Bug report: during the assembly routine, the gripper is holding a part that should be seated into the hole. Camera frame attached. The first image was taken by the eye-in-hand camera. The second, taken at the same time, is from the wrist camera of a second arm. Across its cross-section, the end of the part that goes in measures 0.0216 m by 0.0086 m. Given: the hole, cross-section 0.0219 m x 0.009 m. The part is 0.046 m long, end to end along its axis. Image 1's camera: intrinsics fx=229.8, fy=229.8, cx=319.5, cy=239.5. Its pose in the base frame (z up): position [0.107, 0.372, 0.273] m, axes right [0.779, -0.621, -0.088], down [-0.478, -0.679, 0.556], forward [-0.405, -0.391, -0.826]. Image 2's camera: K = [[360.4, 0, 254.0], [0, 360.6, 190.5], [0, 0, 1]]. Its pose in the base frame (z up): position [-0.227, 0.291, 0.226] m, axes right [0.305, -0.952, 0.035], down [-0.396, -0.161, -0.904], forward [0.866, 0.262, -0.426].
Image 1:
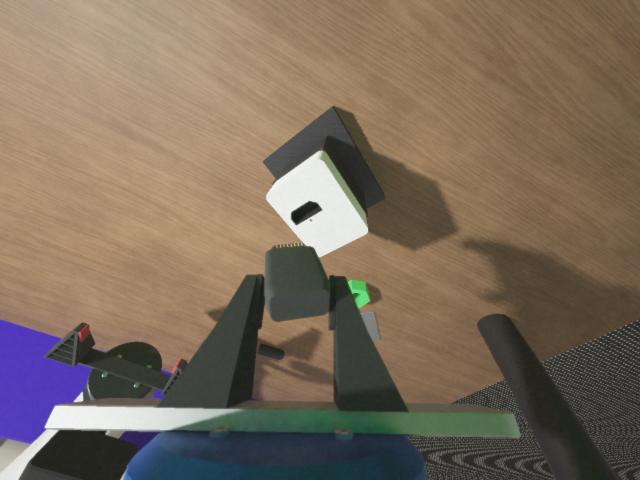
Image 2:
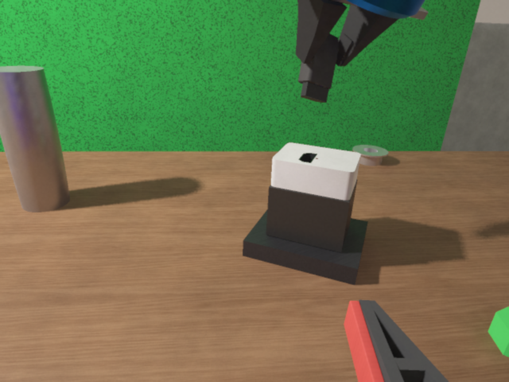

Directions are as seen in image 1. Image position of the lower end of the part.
(289, 251)
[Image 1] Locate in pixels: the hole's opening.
(304, 212)
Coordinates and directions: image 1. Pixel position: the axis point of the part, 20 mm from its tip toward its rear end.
(293, 269)
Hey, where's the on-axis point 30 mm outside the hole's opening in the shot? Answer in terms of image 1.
(297, 235)
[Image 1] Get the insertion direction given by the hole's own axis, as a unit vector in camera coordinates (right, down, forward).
[0.09, -0.56, 0.83]
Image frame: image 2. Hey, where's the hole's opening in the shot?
(307, 157)
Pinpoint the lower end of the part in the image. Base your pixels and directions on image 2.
(312, 99)
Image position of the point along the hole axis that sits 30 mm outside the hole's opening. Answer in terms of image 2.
(311, 119)
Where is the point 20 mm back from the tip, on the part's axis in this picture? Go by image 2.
(317, 71)
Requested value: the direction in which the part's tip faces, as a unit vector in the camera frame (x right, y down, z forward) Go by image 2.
[-0.17, 0.98, 0.11]
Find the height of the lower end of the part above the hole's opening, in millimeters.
45
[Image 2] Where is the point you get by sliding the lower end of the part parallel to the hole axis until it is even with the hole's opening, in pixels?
(306, 157)
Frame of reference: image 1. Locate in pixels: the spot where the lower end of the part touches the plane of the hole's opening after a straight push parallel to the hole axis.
(302, 212)
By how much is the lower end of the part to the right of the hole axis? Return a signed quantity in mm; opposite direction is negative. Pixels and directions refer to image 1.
-2
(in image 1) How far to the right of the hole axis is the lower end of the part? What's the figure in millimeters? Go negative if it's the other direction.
-2
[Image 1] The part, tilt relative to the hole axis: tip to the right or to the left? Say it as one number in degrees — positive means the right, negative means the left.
-12
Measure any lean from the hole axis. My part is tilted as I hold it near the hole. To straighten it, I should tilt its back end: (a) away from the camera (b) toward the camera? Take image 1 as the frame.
a
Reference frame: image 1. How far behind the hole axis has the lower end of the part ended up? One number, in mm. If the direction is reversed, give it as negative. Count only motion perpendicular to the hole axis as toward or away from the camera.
1
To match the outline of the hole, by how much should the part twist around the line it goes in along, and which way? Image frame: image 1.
Anticlockwise, 36°.
